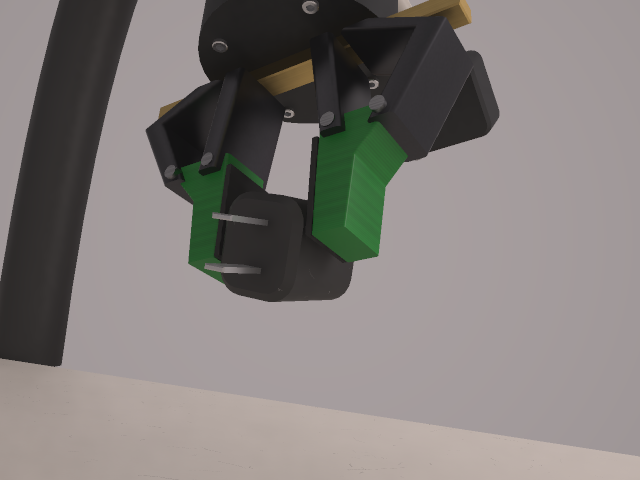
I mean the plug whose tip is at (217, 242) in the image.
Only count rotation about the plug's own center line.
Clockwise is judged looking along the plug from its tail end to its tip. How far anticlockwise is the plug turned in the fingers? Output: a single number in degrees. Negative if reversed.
19
